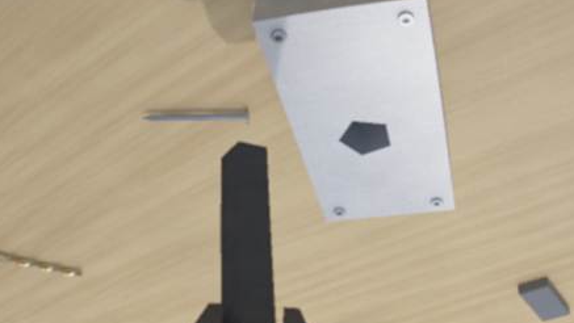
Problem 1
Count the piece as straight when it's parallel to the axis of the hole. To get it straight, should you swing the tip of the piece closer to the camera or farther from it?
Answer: closer
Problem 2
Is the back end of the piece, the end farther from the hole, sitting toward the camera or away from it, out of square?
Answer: Toward the camera
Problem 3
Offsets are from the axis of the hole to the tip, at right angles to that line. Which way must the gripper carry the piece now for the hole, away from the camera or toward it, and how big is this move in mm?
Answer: Away from the camera, 3 mm.
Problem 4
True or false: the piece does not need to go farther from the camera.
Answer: False
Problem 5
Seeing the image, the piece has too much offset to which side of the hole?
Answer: The left
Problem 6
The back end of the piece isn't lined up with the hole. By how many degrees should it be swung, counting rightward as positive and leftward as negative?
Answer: -6°
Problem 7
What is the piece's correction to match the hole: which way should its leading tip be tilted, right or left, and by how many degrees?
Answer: Right, 6 degrees
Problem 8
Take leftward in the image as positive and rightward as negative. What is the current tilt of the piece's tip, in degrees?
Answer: 6°
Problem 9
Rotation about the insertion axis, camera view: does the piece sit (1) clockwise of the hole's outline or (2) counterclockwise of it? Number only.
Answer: 1
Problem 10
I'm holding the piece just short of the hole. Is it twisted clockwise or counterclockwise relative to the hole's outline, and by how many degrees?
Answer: Clockwise, 18 degrees.
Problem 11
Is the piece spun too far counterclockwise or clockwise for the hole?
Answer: Clockwise
